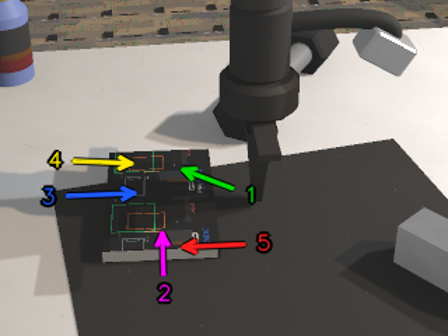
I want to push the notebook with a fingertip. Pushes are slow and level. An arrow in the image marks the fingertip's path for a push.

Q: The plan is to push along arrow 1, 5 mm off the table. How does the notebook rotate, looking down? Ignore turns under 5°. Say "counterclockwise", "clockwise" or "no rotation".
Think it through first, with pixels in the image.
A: The push goes from [232, 188] to [183, 169].
In the image, it goes mostly left.
The center of mass is at [160, 201].
The push's line passes above the center of mass.
Pushing left, above the center of mass, turns it counterclockwise.
Answer: counterclockwise
